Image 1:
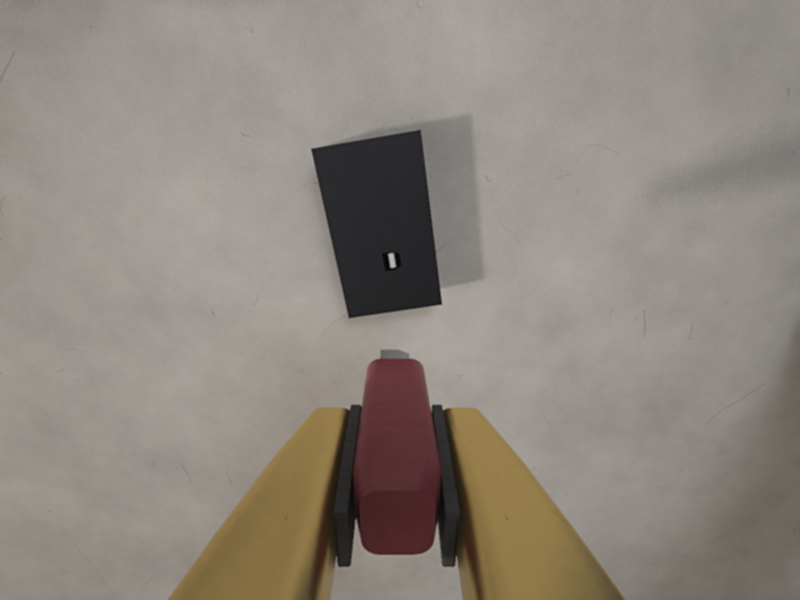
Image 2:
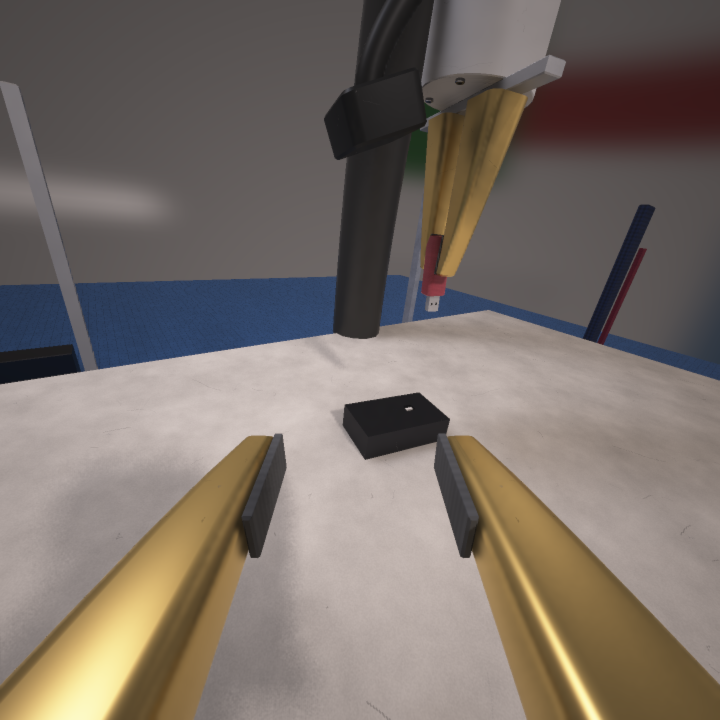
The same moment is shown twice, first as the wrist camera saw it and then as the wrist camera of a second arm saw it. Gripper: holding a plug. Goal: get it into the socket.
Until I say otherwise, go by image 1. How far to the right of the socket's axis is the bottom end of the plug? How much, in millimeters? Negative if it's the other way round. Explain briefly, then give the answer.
Leading end at (395, 363), socket at (392, 261)
Gap along the axis ≈ 84.8 mm
Pushed straight in, it lands at (395, 267)
Its miss has a component of 3.2 px to the right
Scale that way ≈ 2.23 px/mm
Offset = 3.2 / 2.23 = 1.4 mm
Answer: 1.4
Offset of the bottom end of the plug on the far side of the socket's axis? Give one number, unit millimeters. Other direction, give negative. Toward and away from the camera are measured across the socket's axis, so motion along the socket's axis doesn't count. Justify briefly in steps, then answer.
Image 1: leading end at (395, 363), socket at (392, 261)
Image 2: leading end at (430, 310), socket at (408, 407)
Let g be the gap along the axis, d the offset away from image 1's camera, and s the offset to the right in image 1
s ≈ 1.4 mm
In image 1 it looks 26.2 mm out along the axis: 0.27 g + 0.96 d - 0.01 s = 26.2
In image 2 it looks 73.9 mm out along the axis: 0.85 g + 0.25 d + 0.45 s = 73.9
Solving: g = 85.2 mm, d = 3.3 mm
Answer: 3.3
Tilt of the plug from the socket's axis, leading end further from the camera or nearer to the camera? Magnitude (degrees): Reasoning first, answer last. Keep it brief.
If it were straight, the plug would be seen about 30° from end-on
It's seen about 26° from end-on
Its tail end leans 30 - 26 = 4° nearer to the camera, so its leading end points further from the camera
Answer: 4° further
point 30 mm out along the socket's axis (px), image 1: (391, 283)
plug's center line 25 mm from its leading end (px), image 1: (395, 418)
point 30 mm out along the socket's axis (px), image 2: (414, 376)
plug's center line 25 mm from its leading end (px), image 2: (434, 275)
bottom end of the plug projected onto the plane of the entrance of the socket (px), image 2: (411, 406)
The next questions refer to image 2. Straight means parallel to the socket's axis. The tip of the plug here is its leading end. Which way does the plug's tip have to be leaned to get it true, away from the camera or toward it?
Toward
